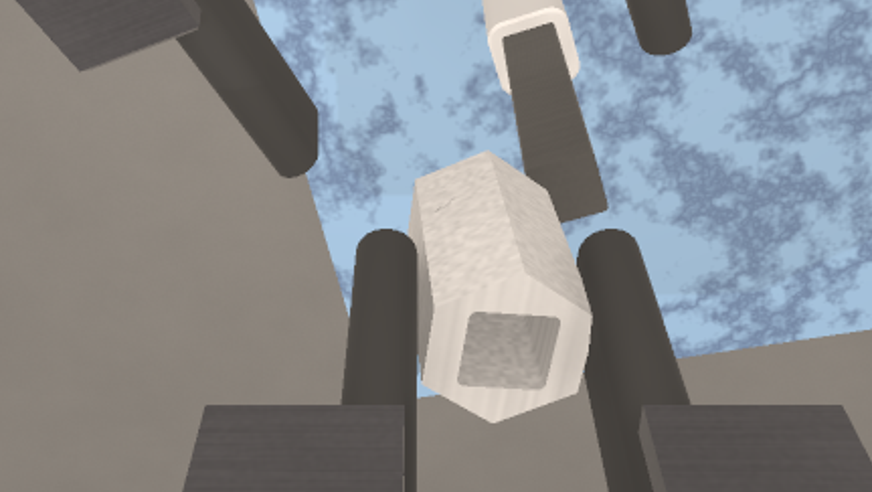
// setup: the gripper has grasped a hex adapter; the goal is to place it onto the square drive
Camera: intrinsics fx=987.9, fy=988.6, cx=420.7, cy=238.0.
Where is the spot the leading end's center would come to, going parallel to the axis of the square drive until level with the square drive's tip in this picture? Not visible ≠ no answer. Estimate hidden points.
(474, 204)
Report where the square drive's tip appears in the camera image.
(567, 190)
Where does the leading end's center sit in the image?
(475, 217)
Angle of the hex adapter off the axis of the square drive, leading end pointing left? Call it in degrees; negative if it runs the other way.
+5
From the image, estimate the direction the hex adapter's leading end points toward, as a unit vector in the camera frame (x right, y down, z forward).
[-0.07, -0.51, 0.86]
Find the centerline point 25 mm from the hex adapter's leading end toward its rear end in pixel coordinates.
(502, 328)
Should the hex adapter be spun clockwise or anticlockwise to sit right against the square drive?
anticlockwise
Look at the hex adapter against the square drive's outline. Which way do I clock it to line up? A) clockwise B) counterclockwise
B
